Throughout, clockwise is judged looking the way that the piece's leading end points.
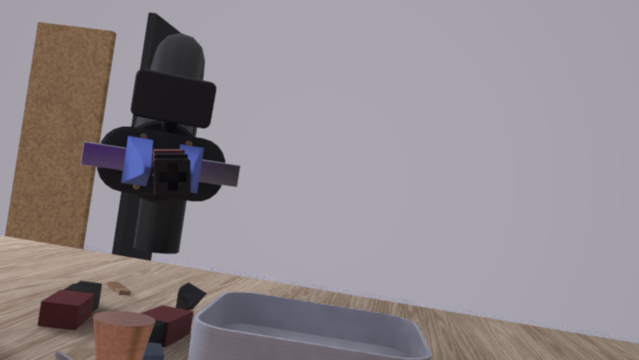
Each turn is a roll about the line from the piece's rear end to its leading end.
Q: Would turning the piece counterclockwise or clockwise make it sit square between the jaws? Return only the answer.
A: counterclockwise
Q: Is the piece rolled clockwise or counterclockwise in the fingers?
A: clockwise
